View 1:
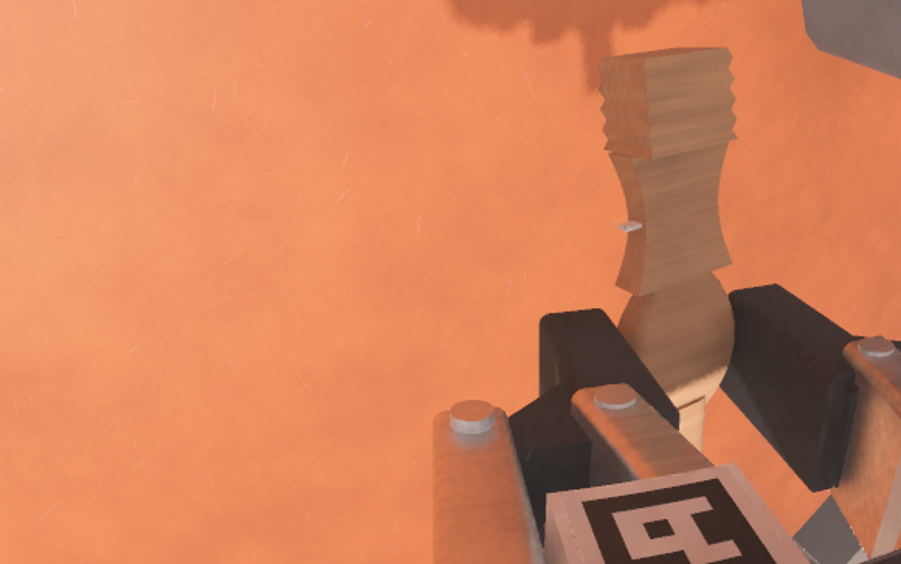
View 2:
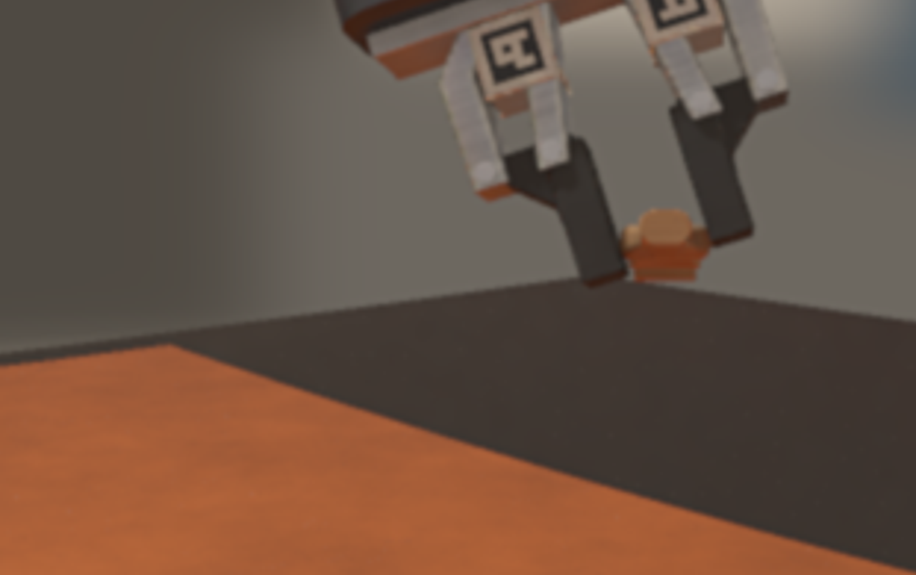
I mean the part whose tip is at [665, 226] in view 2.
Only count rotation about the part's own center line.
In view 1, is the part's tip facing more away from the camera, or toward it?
Away

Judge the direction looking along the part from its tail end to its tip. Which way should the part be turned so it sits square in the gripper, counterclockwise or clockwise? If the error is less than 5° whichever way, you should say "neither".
Clockwise
